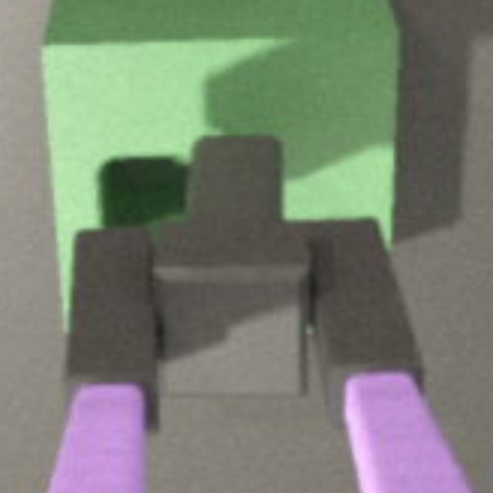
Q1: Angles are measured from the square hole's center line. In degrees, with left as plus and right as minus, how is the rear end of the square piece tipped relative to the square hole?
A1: +2°
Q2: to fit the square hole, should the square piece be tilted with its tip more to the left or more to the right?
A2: left
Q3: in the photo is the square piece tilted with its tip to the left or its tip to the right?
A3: right
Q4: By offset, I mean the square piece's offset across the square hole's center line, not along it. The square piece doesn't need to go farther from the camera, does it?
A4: Yes, it does.
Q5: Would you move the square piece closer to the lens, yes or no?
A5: No
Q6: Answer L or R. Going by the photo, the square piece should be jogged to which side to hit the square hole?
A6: L
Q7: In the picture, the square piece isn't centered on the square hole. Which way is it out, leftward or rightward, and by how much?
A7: Rightward, 10.8 mm
